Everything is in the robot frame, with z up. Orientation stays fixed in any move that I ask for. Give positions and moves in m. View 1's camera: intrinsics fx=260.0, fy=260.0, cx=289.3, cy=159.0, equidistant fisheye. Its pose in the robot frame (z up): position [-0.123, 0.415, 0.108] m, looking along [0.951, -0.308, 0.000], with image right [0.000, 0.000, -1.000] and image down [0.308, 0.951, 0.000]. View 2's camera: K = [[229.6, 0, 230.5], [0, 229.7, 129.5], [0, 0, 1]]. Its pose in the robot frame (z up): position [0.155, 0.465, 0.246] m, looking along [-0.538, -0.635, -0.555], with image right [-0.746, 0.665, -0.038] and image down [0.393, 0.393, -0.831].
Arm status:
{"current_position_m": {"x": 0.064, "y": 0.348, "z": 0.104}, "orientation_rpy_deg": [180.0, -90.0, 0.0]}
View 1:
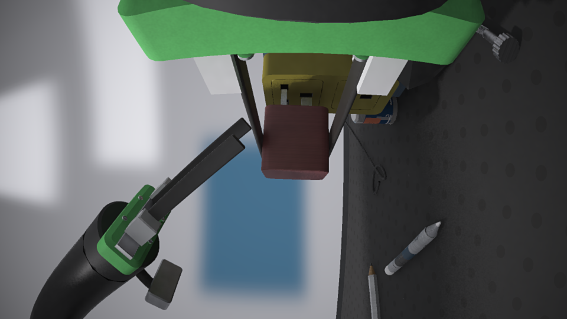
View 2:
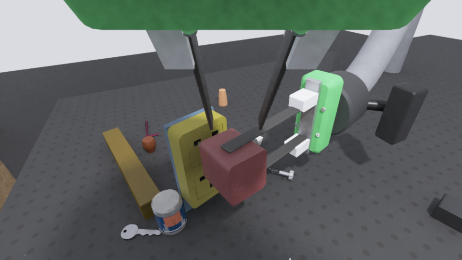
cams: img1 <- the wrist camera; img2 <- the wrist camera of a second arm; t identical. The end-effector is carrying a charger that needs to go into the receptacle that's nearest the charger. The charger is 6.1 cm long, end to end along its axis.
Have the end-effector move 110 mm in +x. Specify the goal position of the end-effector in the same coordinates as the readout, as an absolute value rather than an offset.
{"x": 0.174, "y": 0.348, "z": 0.104}
